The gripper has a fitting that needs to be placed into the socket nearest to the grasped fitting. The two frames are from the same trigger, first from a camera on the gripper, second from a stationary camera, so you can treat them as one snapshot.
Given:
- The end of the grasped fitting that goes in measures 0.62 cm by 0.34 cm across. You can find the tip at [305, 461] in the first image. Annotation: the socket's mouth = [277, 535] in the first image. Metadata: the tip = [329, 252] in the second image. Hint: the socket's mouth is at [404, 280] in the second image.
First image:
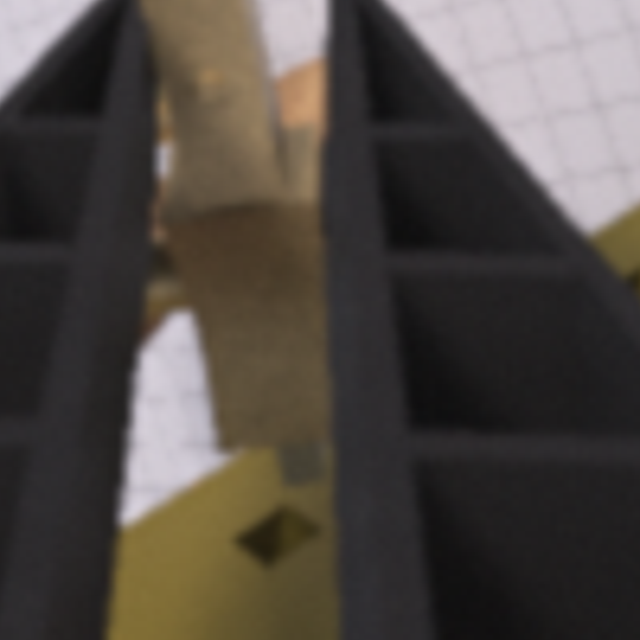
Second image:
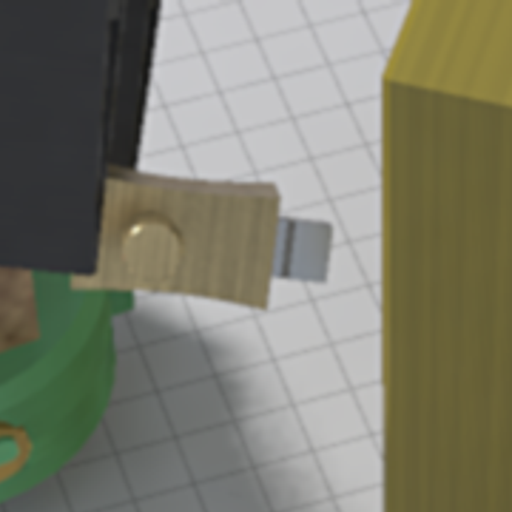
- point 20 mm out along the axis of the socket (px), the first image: [306, 343]
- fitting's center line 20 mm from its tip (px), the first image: [257, 251]
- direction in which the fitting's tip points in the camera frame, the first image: [0.22, 0.89, 0.40]
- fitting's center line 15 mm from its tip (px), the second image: [190, 236]
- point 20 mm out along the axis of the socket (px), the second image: [226, 240]
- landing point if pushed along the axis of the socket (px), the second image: [408, 270]
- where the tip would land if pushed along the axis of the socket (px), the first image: [291, 544]
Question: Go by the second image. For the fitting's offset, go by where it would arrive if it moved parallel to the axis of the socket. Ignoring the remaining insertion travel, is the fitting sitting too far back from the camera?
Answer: Yes.
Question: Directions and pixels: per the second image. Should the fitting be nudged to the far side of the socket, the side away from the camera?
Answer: No
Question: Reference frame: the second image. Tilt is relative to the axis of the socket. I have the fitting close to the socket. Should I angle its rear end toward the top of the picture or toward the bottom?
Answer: Top
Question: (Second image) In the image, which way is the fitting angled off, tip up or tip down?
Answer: Tip up
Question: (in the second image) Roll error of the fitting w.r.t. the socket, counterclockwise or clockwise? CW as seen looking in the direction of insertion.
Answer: counterclockwise
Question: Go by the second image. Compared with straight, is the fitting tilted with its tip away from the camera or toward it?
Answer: It's tilted with its tip away from the camera.
